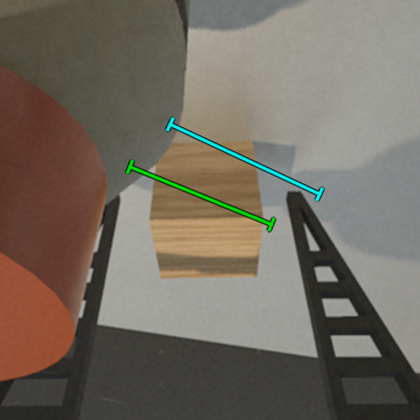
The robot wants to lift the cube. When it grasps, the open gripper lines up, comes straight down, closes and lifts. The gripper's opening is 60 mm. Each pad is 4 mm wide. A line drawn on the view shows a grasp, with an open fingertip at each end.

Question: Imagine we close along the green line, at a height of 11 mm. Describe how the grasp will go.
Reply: It's held firmly, and lifts cleanly.
